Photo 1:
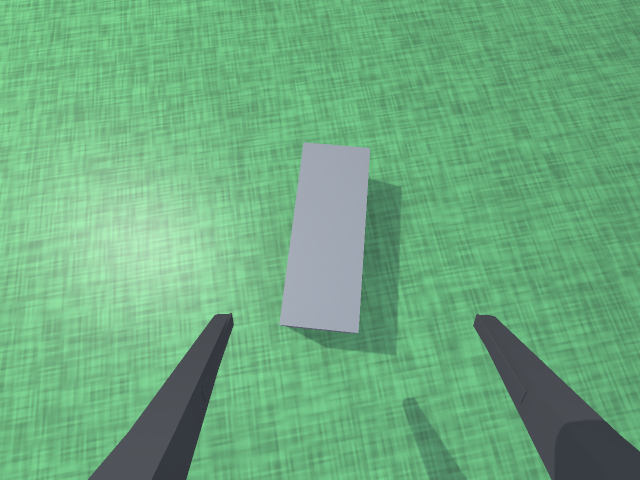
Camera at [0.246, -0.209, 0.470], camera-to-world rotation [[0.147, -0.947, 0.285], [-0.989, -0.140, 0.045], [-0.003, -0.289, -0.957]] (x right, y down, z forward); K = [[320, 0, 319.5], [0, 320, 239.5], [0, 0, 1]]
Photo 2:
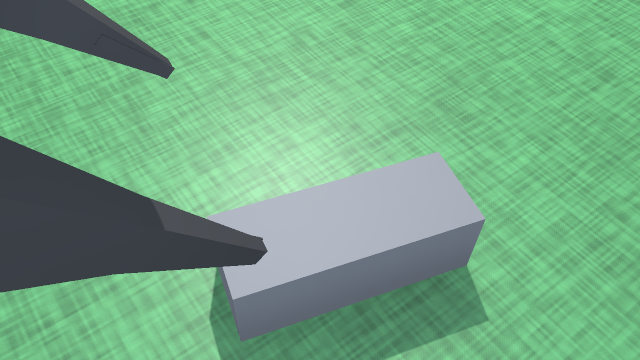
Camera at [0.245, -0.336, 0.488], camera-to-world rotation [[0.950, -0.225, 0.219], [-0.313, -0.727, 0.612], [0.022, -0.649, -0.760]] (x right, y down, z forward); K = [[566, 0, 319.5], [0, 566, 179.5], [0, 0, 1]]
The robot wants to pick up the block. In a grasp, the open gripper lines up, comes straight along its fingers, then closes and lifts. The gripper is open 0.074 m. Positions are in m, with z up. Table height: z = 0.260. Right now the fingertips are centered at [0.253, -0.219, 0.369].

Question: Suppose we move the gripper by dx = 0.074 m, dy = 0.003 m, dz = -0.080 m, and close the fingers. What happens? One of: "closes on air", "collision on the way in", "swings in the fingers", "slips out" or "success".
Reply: success

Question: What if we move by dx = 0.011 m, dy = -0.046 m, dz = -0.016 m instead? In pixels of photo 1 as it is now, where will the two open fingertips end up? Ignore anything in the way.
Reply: [376, 308] and [584, 309]

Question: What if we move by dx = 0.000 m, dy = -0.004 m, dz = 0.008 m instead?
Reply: [240, 319] and [504, 320]

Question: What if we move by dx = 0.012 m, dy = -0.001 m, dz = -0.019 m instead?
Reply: [257, 289] and [455, 290]

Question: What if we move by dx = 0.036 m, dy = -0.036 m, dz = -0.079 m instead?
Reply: [346, 270] and [475, 271]

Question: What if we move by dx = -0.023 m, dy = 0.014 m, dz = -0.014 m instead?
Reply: [187, 384] and [411, 386]

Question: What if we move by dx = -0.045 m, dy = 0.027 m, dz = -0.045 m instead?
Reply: [172, 426] and [355, 427]

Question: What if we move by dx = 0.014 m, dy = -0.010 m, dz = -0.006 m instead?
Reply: [277, 281] and [497, 282]

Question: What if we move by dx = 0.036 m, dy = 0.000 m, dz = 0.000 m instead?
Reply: [256, 211] and [475, 211]
